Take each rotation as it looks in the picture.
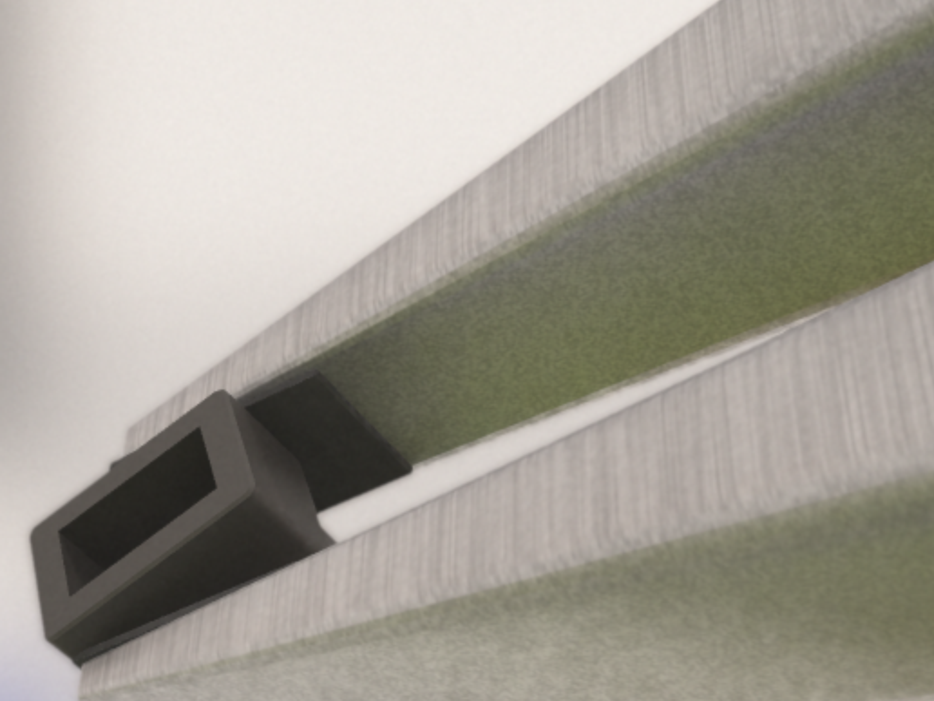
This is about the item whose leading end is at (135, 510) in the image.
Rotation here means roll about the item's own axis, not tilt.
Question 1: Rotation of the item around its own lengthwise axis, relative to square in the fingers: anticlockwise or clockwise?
Anticlockwise
